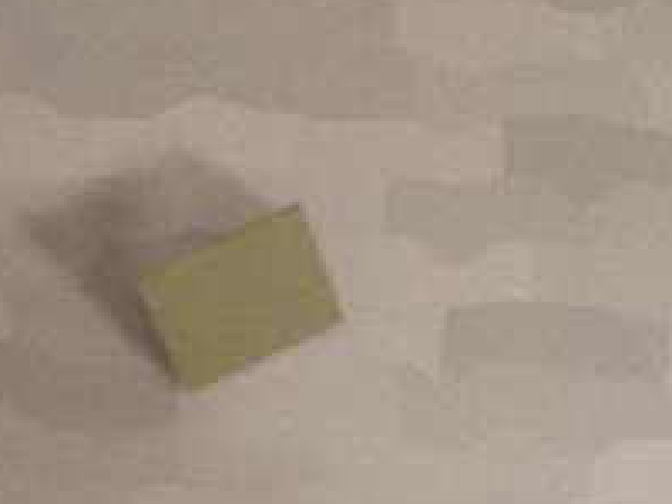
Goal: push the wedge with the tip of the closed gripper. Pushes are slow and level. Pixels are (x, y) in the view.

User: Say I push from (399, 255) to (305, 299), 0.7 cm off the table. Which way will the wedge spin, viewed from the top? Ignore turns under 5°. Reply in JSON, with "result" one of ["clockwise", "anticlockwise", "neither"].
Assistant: {"result": "clockwise"}
